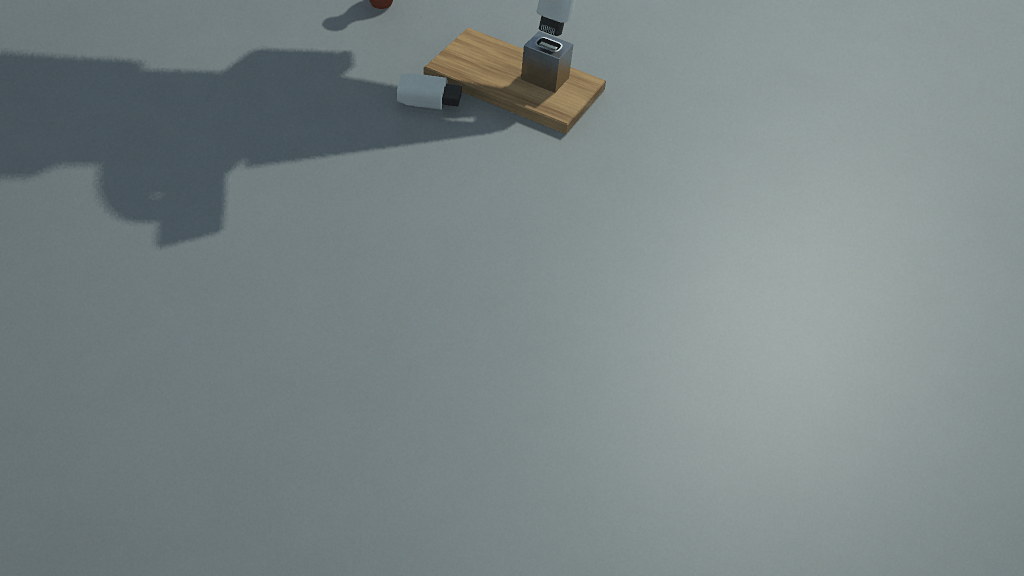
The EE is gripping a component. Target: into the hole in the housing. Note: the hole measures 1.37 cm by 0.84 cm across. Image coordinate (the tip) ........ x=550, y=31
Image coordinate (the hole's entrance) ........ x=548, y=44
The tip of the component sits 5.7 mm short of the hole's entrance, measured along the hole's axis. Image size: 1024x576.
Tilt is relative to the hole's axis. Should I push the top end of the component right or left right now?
Left
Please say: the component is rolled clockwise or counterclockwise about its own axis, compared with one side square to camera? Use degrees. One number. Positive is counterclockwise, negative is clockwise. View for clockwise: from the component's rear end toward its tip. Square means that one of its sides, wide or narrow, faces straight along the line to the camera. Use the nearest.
-21.6
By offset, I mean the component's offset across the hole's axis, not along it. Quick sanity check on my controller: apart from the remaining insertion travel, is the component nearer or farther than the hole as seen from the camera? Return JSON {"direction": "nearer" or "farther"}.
{"direction": "farther"}
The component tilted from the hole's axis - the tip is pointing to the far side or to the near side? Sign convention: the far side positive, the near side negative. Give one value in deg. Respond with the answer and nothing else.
-15.0
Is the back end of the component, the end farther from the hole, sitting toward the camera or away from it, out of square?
Away from it
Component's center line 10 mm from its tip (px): x=553, y=14
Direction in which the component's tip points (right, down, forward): [-0.20, 0.82, 0.53]
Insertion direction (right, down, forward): [-0.07, 0.67, 0.74]
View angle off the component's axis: 71.8°
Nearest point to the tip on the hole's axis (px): x=549, y=35
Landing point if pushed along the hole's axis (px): x=549, y=40
